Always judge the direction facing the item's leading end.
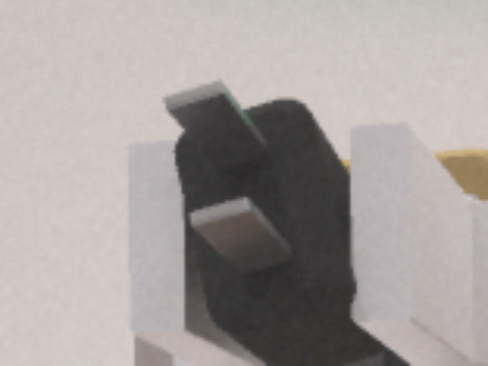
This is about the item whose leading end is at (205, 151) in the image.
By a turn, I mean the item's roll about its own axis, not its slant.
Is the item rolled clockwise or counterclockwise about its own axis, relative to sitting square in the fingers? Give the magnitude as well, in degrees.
counterclockwise, 13°
